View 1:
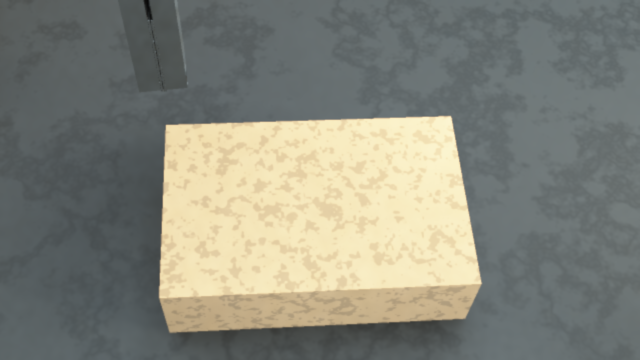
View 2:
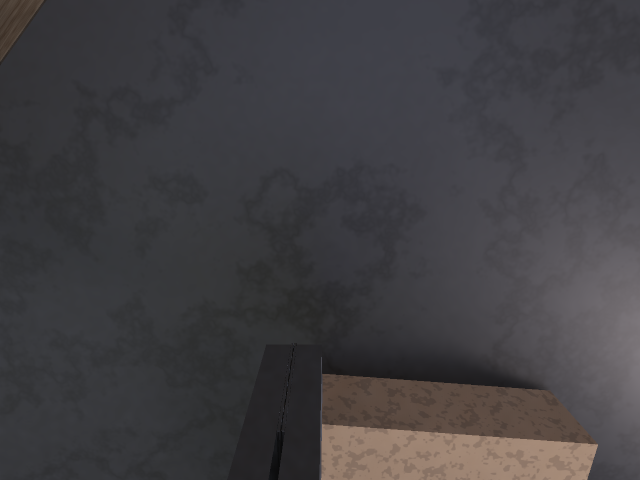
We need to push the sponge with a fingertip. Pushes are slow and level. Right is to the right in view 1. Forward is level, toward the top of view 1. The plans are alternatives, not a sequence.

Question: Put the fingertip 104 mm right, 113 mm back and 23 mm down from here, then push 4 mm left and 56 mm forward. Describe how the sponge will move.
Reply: It slides, and turns counterclockwise by about 25° (seen from above).

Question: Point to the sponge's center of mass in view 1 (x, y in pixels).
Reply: (314, 221)

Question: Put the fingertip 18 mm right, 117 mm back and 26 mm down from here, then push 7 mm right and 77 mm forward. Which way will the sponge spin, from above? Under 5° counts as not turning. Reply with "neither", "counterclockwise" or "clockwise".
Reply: clockwise

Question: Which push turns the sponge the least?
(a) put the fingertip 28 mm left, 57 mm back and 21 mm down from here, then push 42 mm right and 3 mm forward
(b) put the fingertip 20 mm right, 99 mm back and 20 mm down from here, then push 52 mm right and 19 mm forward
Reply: (a)
